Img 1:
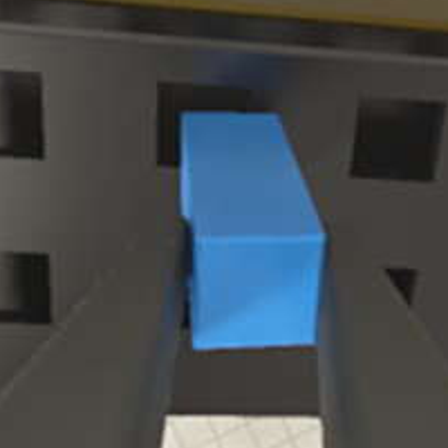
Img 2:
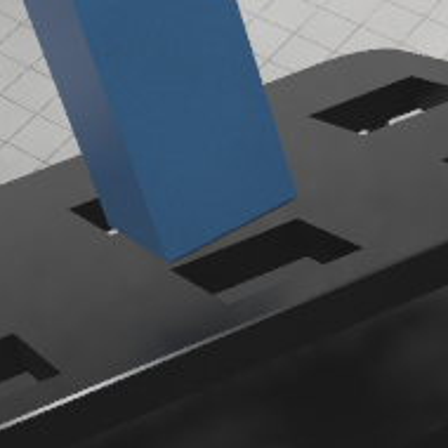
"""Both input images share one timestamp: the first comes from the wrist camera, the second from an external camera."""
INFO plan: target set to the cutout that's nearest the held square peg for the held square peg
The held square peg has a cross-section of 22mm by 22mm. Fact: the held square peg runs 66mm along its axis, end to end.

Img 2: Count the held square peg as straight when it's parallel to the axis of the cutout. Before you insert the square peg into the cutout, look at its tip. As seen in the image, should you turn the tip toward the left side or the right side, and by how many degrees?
The left side, 4 degrees

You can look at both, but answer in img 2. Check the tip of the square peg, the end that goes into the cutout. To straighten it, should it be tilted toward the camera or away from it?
Toward the camera

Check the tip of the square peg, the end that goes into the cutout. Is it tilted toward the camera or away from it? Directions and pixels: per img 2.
Away from it

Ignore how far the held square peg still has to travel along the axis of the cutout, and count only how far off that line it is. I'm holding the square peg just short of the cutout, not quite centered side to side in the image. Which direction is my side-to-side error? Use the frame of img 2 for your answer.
Leftward.

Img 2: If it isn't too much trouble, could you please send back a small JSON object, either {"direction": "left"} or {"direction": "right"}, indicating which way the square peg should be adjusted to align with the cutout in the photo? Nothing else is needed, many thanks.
{"direction": "right"}

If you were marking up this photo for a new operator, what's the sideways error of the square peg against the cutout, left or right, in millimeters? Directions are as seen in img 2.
Left, 7.3 mm
